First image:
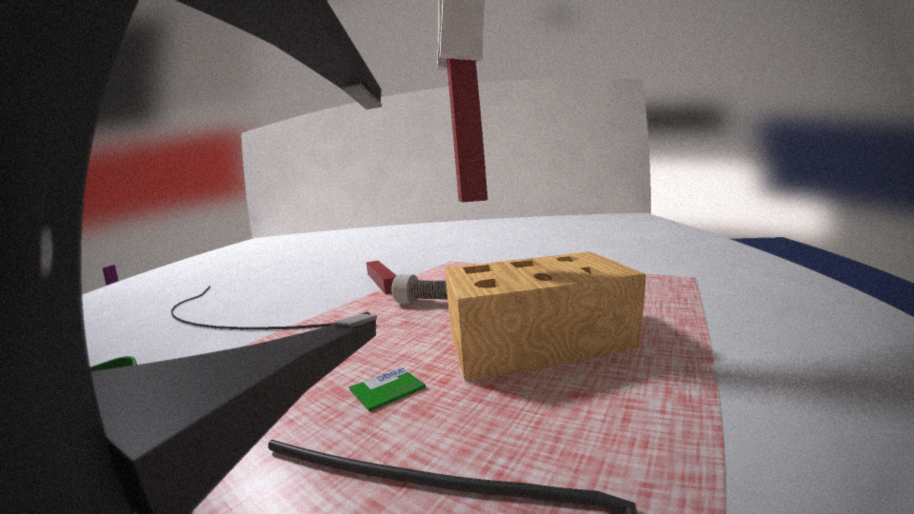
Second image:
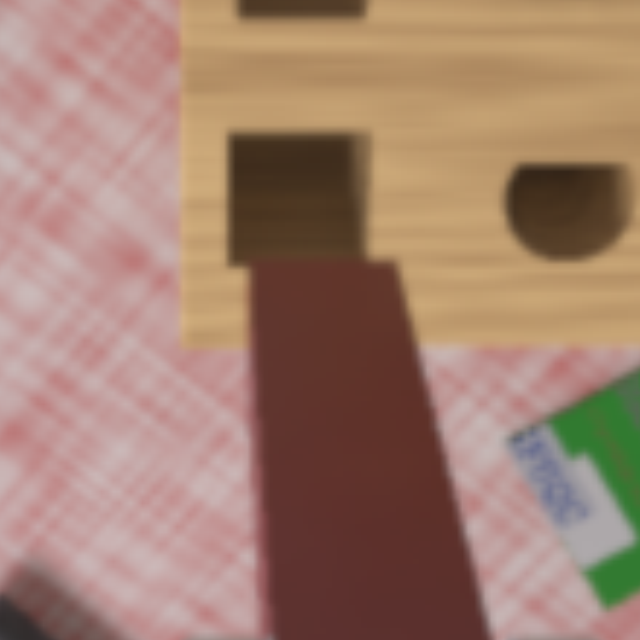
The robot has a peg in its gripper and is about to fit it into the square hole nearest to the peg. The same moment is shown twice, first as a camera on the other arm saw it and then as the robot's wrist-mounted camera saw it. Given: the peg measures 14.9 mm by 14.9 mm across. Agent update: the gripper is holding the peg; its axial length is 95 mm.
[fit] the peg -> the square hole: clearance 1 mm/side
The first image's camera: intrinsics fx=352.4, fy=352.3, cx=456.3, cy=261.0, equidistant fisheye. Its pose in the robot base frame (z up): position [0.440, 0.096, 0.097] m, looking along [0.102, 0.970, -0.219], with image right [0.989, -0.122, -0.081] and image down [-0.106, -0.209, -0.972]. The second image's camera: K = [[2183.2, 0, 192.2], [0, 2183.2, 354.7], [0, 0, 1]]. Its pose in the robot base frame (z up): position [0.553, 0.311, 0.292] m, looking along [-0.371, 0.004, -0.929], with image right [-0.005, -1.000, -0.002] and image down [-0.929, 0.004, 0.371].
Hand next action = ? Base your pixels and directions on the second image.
It's lined up and straight, so guide it straight in.
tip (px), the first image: [472, 200]
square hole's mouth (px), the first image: [478, 269]
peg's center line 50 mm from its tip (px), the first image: [465, 116]
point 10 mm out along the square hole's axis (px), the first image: [477, 252]
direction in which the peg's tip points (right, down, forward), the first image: [0.08, 0.97, 0.22]
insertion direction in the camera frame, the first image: [0.08, 0.97, 0.22]
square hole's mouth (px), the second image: [298, 200]
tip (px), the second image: [320, 327]
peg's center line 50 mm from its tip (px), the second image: [353, 553]
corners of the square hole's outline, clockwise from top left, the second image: [227, 131], [372, 131], [368, 268], [227, 268]
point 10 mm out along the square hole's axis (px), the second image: [302, 227]
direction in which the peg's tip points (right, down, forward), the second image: [0.00, -0.37, 0.93]
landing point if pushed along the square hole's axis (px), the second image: [302, 203]
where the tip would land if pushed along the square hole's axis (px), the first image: [477, 269]
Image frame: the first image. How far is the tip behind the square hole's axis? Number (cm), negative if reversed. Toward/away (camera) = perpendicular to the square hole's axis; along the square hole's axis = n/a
0.0
